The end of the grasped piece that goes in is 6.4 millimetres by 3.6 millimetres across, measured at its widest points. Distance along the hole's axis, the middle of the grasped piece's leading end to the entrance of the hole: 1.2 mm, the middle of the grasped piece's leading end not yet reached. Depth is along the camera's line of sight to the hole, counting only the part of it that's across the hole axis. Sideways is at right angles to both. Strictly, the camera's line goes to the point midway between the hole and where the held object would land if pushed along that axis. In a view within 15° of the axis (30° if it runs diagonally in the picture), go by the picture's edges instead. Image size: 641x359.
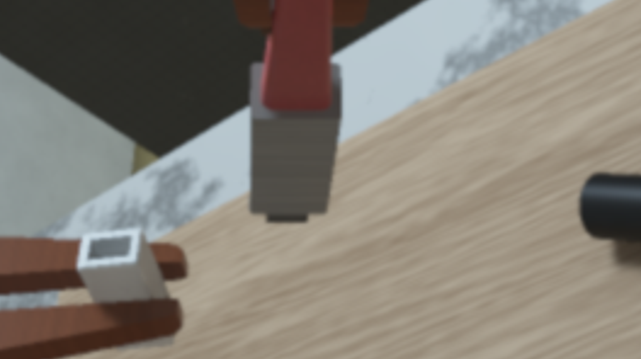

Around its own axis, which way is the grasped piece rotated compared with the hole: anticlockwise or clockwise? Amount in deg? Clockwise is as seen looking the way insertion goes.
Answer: 0.2° anticlockwise
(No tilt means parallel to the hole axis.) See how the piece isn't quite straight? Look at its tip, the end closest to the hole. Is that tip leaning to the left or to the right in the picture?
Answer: Left
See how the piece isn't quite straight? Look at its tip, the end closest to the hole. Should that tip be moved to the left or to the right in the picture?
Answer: Right
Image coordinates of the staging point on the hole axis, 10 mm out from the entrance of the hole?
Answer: (91, 208)
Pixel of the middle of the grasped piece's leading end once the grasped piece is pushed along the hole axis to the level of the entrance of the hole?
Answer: (287, 221)
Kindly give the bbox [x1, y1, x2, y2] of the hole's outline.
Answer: [86, 234, 132, 260]
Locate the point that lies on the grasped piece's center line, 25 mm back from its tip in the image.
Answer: (291, 155)
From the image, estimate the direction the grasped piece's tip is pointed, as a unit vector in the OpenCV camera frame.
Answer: [-0.06, 0.50, 0.86]
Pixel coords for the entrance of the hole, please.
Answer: (109, 247)
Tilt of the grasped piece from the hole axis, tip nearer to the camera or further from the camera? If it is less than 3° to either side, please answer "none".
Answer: Further
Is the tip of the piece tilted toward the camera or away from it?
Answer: away
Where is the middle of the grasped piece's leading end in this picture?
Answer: (286, 216)
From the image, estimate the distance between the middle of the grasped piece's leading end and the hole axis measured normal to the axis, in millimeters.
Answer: 28.7
